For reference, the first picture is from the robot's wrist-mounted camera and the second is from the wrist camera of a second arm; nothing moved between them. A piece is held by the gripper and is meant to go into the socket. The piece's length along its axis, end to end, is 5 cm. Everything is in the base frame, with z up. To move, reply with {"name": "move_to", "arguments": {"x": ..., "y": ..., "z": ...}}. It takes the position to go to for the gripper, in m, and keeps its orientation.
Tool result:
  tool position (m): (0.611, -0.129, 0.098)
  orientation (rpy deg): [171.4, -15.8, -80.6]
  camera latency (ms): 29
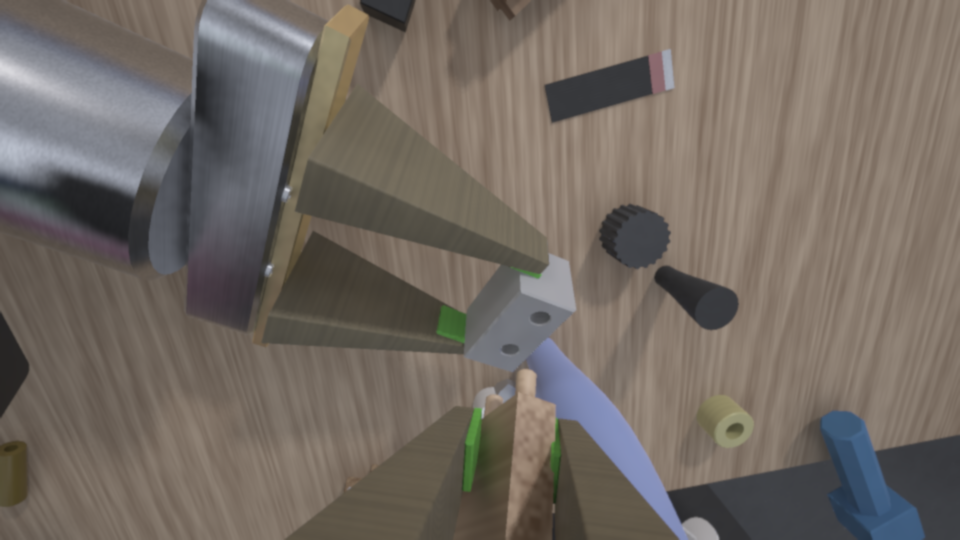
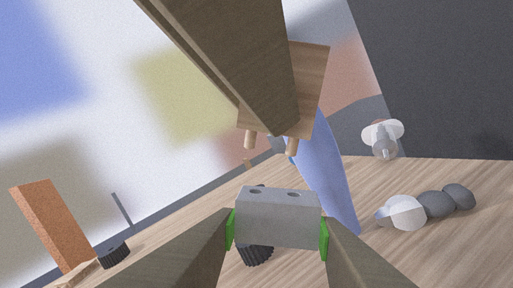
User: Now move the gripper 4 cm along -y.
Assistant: {"name": "move_to", "arguments": {"x": 0.611, "y": -0.169, "z": 0.098}}
